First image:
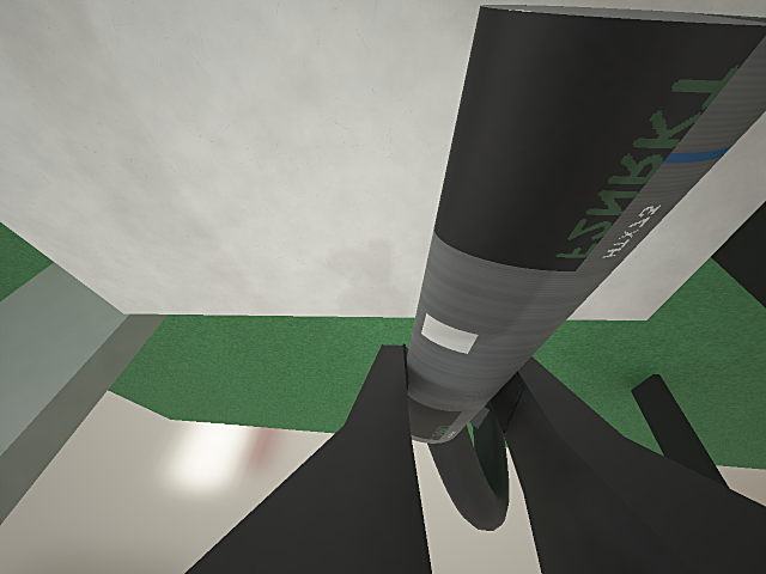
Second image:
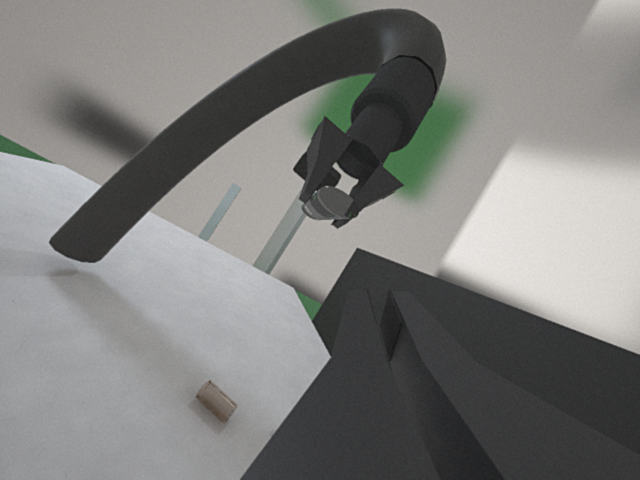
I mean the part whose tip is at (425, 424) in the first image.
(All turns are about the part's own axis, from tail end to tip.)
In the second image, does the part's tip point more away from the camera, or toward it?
Toward
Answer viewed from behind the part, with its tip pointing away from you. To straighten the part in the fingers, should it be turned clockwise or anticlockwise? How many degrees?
Anticlockwise, 4°
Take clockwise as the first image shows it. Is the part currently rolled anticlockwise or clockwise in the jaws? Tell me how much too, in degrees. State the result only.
Clockwise, 4°
